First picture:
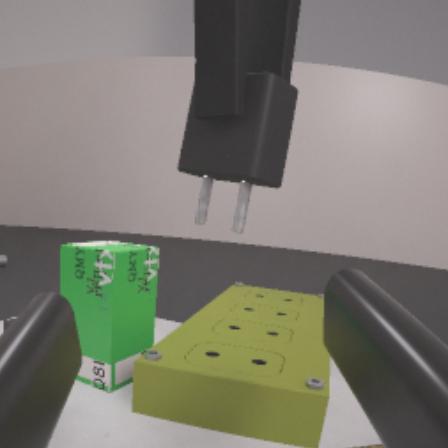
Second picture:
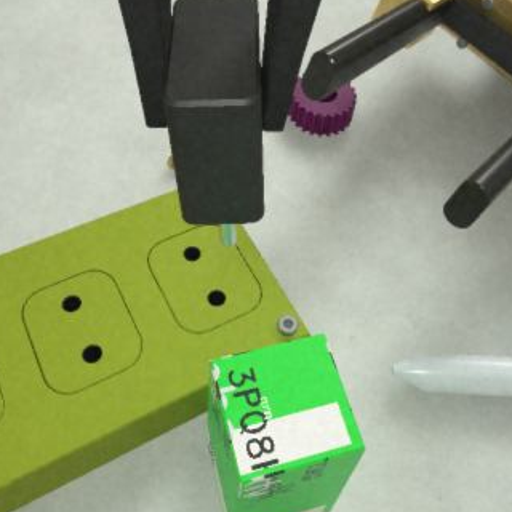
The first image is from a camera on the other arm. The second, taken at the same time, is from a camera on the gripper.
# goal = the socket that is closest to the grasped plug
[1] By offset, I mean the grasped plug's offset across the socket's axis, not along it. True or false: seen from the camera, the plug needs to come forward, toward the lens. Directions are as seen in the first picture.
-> True
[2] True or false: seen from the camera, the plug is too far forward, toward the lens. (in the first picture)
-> False
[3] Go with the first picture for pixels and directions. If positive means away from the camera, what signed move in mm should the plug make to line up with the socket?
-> -1.2 mm
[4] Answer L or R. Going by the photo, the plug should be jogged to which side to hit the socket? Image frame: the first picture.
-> R
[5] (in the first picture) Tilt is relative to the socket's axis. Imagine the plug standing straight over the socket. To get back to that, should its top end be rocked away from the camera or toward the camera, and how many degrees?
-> Toward the camera, 2 degrees.
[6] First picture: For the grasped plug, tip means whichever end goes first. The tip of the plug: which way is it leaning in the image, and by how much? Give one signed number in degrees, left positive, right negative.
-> 6°
